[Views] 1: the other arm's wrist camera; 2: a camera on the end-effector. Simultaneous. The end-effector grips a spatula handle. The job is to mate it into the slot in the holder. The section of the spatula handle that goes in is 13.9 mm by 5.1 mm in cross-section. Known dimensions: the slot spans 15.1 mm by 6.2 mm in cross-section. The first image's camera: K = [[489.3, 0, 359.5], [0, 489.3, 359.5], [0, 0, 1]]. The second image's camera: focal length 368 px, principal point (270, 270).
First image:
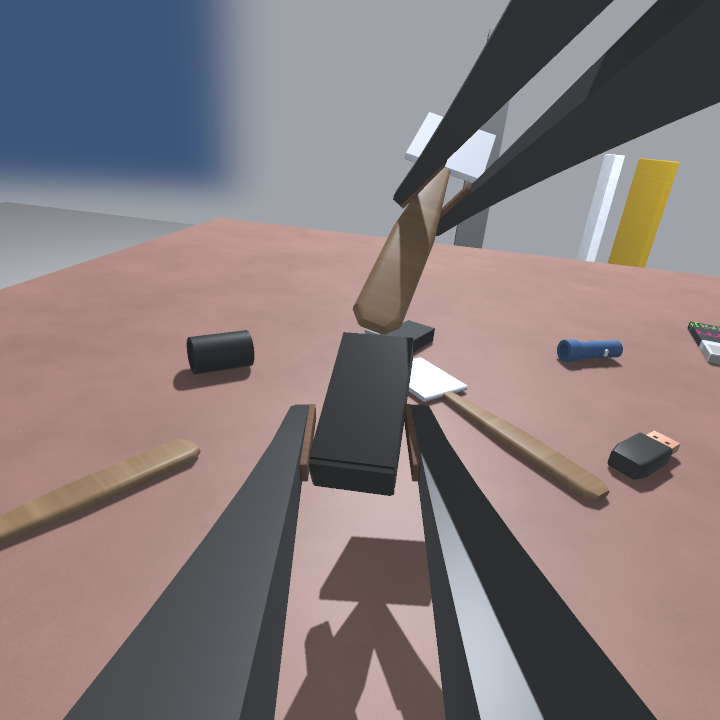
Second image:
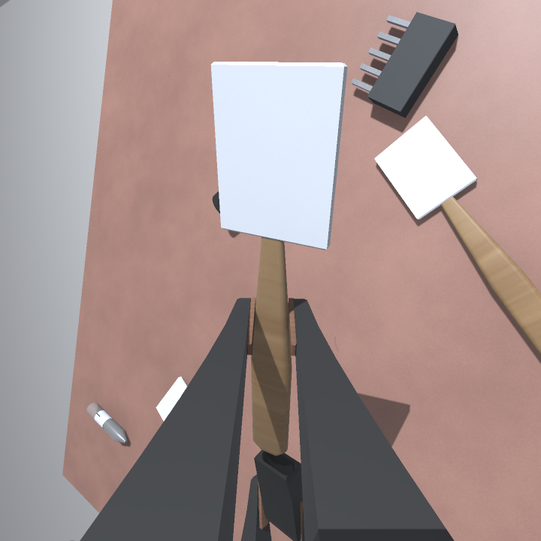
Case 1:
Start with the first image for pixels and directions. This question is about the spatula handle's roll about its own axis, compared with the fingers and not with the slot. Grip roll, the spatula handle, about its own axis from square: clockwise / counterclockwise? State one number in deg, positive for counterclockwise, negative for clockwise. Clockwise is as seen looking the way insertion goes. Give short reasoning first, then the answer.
Across its leading end, its midline runs from (357, 321) to (387, 332)
Square in the fingers, that would run from (360, 317) to (384, 336)
So it's rolled about 25° clockwise
Answer: -25
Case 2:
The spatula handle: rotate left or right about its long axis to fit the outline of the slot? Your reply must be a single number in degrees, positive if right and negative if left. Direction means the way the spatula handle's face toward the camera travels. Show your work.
Across its leading end, its midline runs from (357, 321) to (387, 332)
Matched to the slot, that would run from (357, 323) to (387, 329)
So it's rolled about 15° right
Answer: -15
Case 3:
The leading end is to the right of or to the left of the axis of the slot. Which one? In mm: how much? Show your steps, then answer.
Leading end at (372, 326), slot at (378, 346)
Gap along the axis ≈ 6.1 mm
Pushed straight in, it lands at (368, 343)
Its miss has a component of 10.2 px left
Scale that way ≈ 3.93 px/mm
Offset = 10.2 / 3.93 = 2.6 mm
Answer: left, 2.6 mm
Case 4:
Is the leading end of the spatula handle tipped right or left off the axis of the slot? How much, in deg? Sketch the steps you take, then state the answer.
Leading end at (372, 326)
50 mm back along its center line: (418, 224)
If it were straight, that would be at (396, 220)
The difference has a component of 21.8 px right
At about 3.06 px/mm, that's 21.8 / 3.06 = 7.1 mm
Its back end leans asin(7.1 / 50) = 8° that way, so its leading end points left
Answer: left, 8°
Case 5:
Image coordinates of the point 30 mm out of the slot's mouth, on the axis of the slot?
(393, 273)
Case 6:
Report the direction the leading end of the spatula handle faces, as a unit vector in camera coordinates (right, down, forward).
[-0.31, 0.71, -0.63]
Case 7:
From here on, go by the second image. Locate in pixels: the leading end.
(270, 449)
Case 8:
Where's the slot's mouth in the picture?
(278, 461)
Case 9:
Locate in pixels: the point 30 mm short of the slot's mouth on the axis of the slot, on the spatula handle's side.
(269, 402)
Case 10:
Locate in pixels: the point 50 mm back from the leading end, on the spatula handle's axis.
(271, 348)
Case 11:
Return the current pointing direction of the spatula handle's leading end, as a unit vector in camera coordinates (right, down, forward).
[-0.01, 0.87, 0.50]
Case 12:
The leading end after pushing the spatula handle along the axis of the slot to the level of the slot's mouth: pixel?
(271, 460)
